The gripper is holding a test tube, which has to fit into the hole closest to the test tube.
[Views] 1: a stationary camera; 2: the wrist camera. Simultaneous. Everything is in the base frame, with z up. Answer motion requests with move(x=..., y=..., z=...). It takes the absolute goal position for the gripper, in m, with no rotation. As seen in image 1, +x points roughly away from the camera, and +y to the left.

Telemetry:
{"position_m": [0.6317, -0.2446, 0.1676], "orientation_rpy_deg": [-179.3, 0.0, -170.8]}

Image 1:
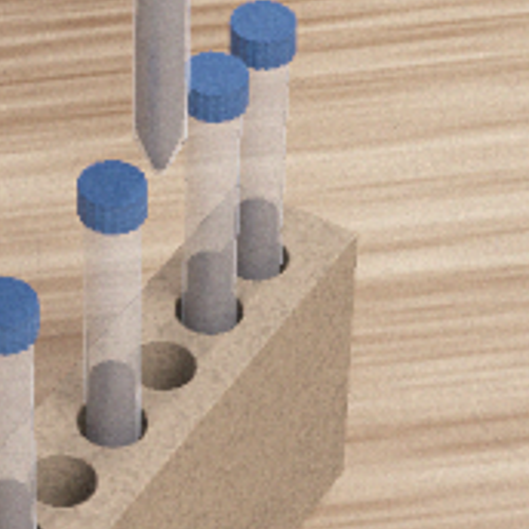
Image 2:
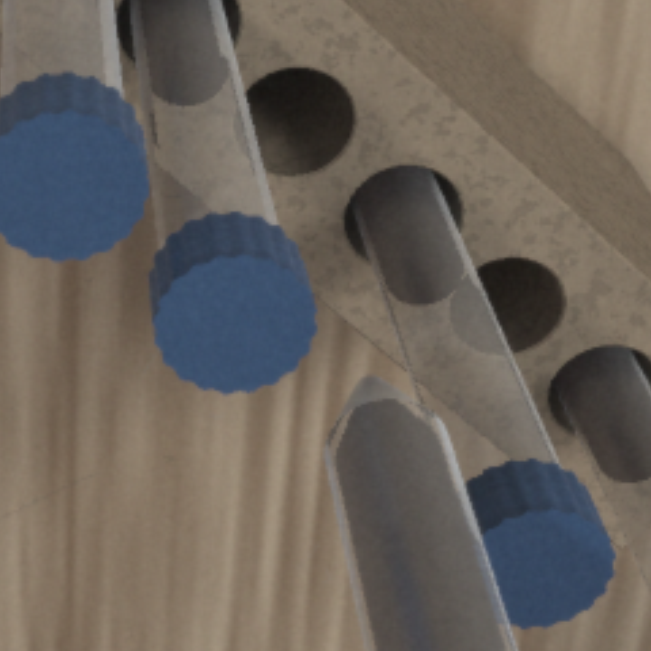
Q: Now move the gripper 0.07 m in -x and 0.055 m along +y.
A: move(x=0.5617, y=-0.1896, z=0.1676)

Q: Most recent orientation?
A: [-179.3, 0.0, -170.8]
